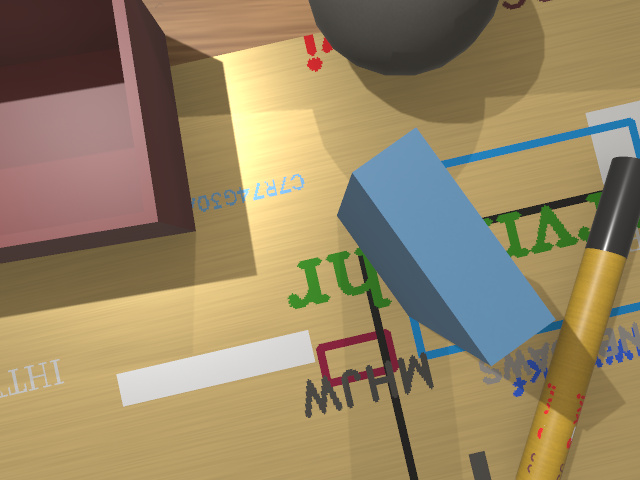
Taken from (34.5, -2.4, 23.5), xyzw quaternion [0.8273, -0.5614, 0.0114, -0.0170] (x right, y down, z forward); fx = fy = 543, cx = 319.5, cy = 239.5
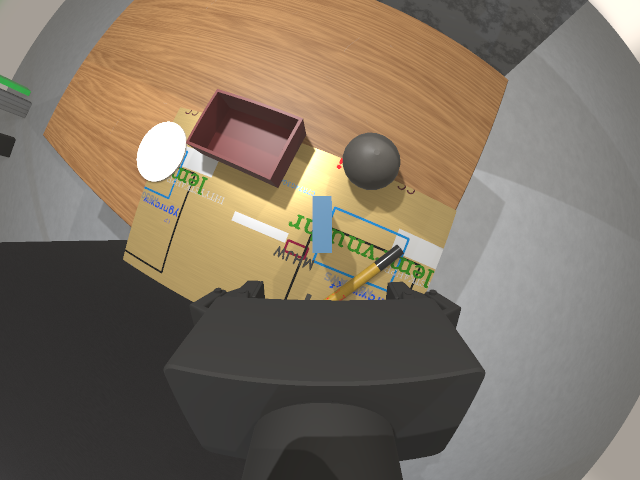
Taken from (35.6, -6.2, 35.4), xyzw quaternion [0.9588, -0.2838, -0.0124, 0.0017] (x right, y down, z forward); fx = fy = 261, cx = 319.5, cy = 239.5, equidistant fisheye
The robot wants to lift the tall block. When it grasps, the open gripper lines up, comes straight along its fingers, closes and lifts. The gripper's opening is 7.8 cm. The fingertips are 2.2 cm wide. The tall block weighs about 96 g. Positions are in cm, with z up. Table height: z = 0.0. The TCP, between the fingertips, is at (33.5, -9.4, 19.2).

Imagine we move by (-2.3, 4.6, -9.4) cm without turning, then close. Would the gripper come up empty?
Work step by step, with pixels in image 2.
Open fingertips: (243, 248) and (319, 249)
Their height above the table: 9.8 cm
Way in: a finger hits the tall block at (319, 253).
Answer: Yes.

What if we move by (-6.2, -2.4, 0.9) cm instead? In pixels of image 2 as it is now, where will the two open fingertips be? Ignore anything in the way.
(213, 369) and (325, 378)

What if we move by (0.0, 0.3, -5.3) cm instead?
(277, 279) and (370, 280)

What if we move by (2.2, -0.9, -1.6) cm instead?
(303, 285) and (412, 284)

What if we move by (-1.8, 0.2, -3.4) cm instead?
(254, 295) and (354, 297)

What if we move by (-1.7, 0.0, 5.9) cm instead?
(208, 340) and (382, 348)

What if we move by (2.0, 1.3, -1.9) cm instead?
(283, 259) and (393, 260)

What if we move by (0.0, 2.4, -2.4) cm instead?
(254, 261) and (361, 262)

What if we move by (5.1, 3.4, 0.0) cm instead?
(302, 208) and (422, 210)
